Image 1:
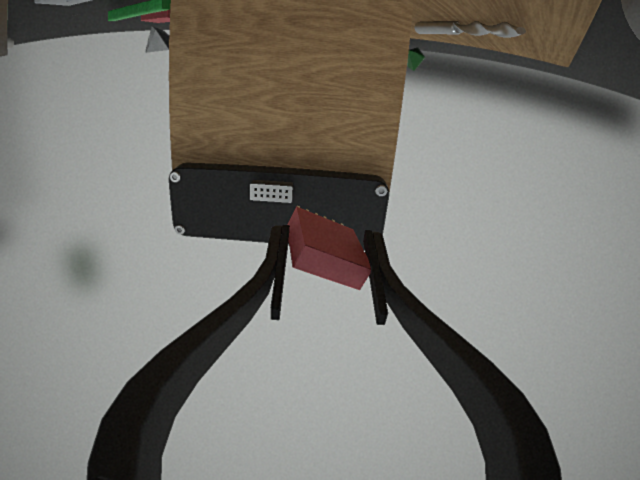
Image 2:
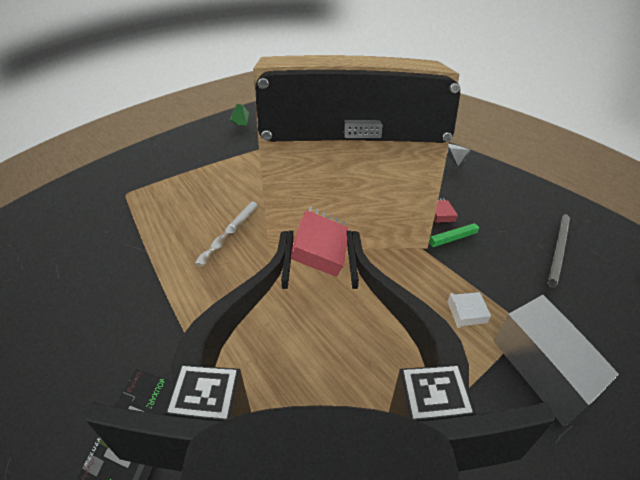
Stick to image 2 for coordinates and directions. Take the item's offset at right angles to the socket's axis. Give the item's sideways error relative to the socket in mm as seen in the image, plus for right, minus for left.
-30.4 mm
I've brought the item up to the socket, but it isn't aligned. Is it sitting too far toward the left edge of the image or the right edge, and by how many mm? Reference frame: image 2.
The left edge, 30.4 mm
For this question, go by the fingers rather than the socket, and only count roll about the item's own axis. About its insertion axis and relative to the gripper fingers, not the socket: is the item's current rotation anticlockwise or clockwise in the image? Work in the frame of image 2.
clockwise
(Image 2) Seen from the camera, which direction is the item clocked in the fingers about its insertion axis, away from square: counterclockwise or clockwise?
clockwise
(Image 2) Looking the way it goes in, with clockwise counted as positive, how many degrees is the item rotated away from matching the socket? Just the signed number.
+22
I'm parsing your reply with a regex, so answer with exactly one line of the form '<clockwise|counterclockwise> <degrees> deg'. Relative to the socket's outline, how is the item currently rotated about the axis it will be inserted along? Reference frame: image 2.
clockwise 22 deg
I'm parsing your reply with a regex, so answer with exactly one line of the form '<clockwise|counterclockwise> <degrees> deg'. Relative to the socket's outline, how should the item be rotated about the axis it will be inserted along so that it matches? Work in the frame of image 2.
counterclockwise 22 deg
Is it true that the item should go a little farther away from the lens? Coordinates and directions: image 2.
No
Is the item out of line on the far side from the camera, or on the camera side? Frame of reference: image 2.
On the far side from the camera, 11.1 mm.
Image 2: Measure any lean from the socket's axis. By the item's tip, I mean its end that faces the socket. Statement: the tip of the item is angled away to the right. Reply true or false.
true
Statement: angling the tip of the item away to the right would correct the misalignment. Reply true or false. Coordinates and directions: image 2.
false
